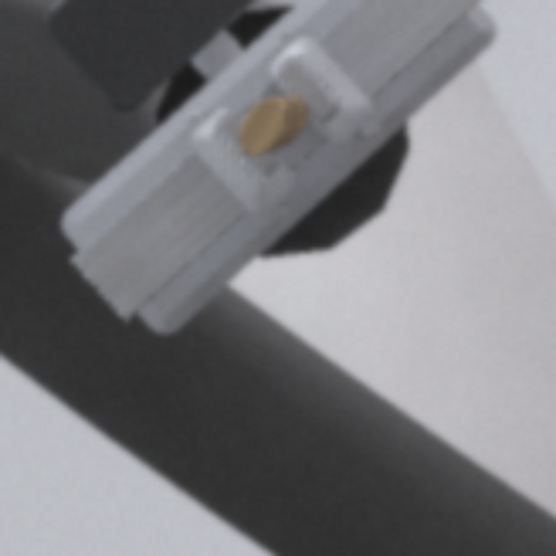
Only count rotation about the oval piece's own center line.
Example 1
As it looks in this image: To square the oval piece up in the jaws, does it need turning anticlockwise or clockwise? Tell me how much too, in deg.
16.5° clockwise

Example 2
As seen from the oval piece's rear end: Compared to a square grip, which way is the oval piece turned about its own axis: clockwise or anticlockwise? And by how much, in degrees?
16.5° clockwise

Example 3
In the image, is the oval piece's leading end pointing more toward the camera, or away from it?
toward
